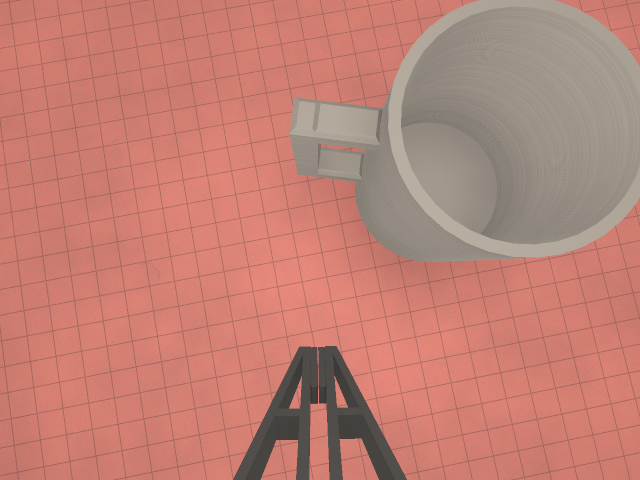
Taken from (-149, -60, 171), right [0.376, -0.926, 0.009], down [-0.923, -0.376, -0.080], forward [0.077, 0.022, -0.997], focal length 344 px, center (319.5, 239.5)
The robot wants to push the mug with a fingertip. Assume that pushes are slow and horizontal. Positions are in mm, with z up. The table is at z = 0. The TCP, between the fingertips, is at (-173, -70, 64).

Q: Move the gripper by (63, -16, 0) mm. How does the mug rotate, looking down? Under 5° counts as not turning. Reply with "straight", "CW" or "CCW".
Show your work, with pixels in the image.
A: The push goes from (317, 354) to (438, 185).
In the image, it goes mostly up.
The center of mass is at (439, 168). Projected to the push's height, it's at (473, 141).
The push's line passes through the center of mass.
Pushing up, through the center of mass, slides it with almost no turn.
Answer: straight

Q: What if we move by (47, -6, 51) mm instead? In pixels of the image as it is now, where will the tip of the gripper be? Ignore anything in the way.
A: (459, 180)

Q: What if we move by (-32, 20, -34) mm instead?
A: (241, 390)

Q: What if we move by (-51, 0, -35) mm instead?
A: (268, 455)

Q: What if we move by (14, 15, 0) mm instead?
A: (289, 291)

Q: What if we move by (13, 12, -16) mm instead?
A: (301, 294)

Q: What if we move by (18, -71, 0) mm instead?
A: (557, 389)

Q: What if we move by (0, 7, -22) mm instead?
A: (299, 332)
